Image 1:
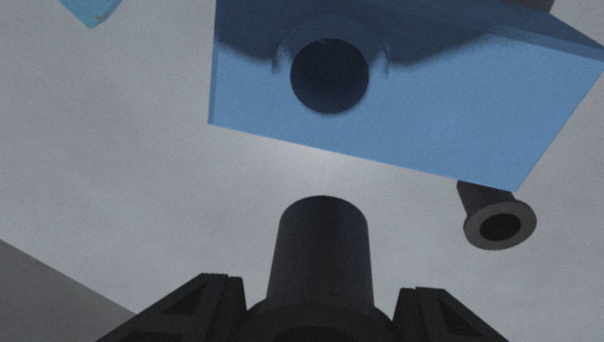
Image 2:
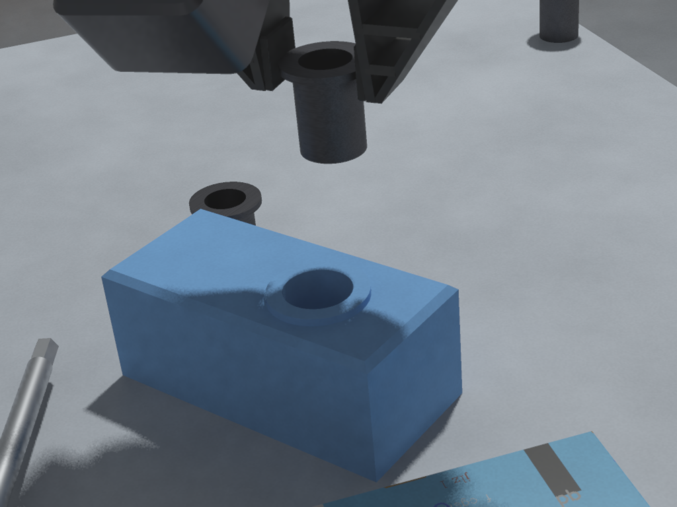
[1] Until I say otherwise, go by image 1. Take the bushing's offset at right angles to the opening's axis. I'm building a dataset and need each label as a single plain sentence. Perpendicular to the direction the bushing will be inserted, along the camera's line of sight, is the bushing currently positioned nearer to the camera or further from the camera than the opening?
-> It is positioned further from the camera.

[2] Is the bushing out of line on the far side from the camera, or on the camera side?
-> On the far side from the camera, 17.3 mm.

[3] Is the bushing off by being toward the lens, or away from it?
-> Away from the lens, 17.3 mm.
